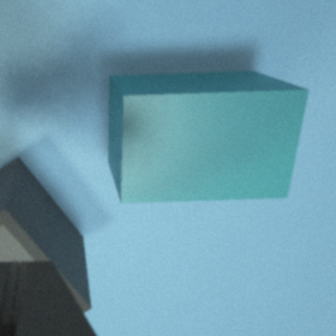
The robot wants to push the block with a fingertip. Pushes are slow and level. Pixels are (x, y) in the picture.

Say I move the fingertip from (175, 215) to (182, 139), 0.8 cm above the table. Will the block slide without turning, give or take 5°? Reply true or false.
true
